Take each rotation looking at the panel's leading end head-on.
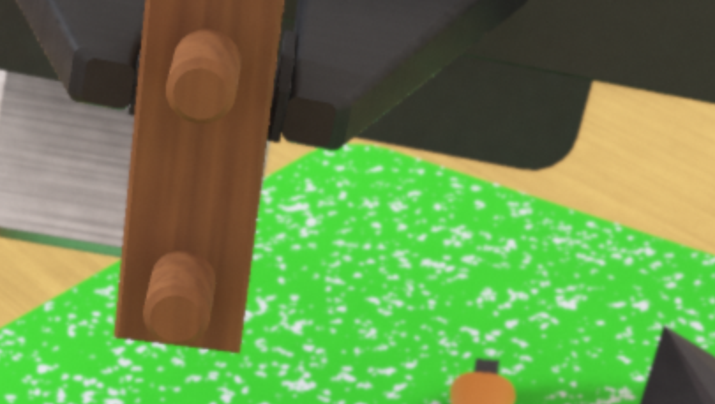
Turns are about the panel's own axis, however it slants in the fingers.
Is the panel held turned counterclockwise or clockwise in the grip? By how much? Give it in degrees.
counterclockwise, 4.0°
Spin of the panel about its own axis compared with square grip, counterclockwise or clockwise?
counterclockwise
